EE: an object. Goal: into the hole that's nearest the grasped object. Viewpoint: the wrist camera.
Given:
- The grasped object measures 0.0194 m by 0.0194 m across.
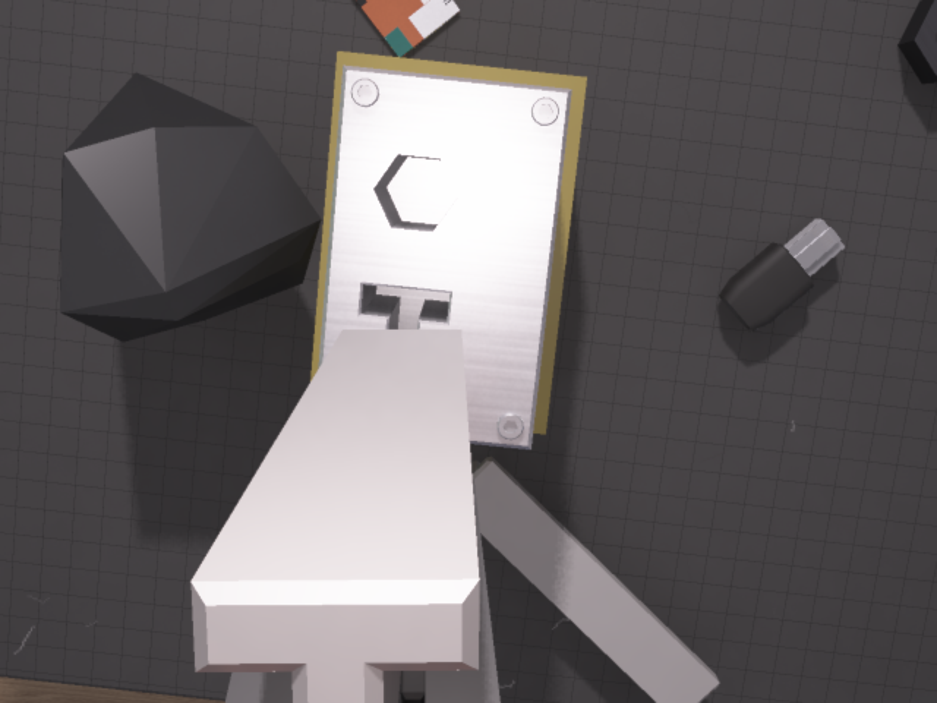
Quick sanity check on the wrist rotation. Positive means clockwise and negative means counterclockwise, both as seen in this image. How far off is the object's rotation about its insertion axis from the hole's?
-6°

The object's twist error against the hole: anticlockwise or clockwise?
The twist error is anticlockwise.

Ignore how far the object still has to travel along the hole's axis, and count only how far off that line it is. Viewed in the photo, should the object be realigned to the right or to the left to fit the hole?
Left

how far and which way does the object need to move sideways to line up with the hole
4.0 mm left
